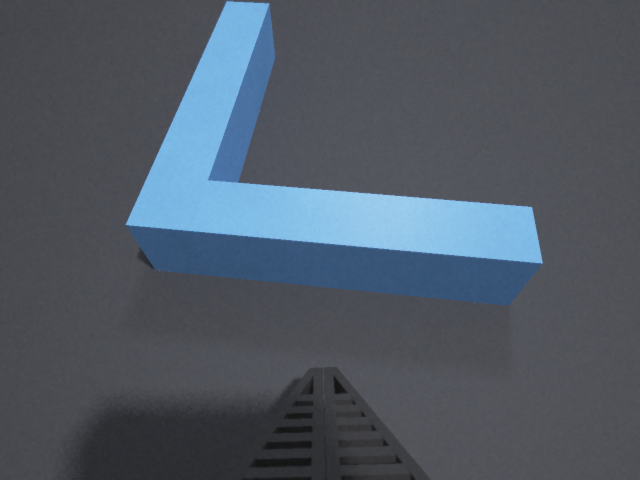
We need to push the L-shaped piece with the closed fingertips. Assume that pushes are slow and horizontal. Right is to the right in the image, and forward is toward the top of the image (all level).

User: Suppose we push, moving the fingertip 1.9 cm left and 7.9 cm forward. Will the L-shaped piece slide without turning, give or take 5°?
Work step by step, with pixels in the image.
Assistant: The push goes from (323, 389) to (275, 188).
In the image, it goes mostly up.
The center of mass is at (274, 167). Projected to the push's height, it's at (273, 162).
The push's line passes through the center of mass.
Pushing up, through the center of mass, slides it with almost no turn.
Answer: Yes.
